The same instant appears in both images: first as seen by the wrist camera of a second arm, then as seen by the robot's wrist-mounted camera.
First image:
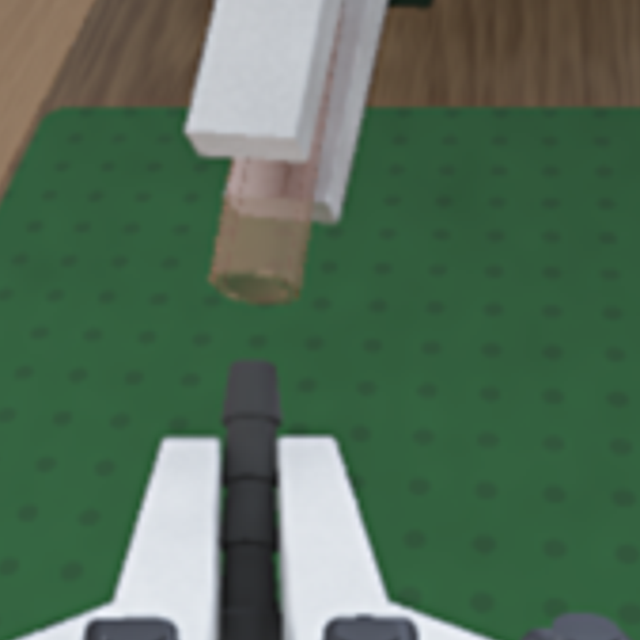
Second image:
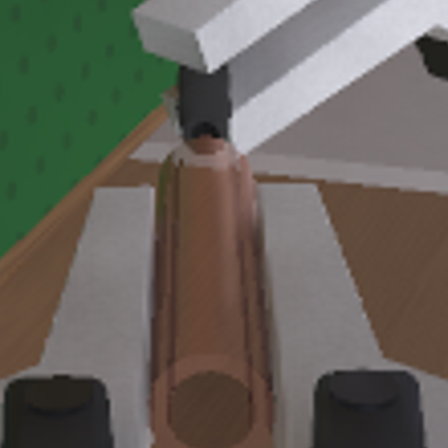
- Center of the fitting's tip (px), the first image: (252, 367)
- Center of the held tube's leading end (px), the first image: (254, 288)
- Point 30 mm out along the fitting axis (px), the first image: (258, 120)
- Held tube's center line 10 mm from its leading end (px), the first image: (268, 205)
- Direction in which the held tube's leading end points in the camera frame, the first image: [-0.17, 0.87, -0.47]
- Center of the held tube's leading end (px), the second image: (206, 180)
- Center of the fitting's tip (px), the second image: (205, 135)
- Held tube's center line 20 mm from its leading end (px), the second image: (208, 271)
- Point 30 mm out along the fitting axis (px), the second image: (209, 307)
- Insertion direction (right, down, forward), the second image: [0.01, -0.33, 0.94]
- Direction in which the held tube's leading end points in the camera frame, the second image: [0.02, -0.19, 0.98]
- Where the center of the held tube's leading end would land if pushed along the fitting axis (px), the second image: (204, 135)
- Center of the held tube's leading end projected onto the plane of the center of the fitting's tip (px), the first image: (252, 367)
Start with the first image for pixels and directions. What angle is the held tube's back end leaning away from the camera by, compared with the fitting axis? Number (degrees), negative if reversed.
-2.1
